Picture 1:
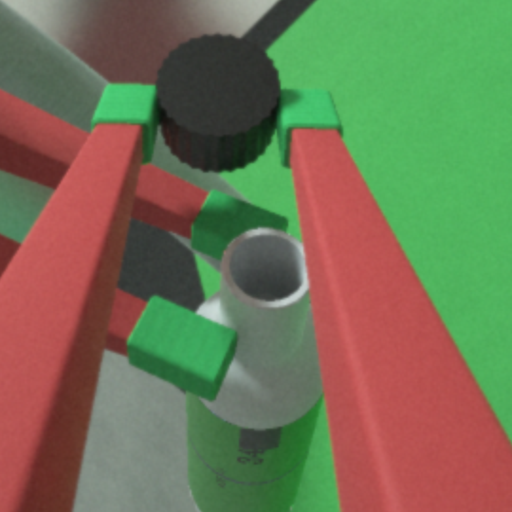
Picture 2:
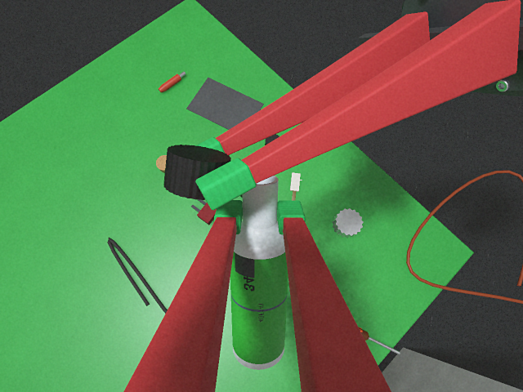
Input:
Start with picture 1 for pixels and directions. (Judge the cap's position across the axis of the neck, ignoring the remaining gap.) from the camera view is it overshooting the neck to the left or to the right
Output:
to the left
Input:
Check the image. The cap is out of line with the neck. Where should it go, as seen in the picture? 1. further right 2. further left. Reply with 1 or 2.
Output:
1
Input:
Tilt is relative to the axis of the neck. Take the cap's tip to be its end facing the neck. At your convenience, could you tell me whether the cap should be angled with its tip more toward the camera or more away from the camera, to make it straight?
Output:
Toward
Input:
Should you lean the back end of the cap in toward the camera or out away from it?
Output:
away
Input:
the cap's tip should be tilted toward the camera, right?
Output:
yes
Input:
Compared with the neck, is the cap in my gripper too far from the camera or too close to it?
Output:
It's too far from the camera.
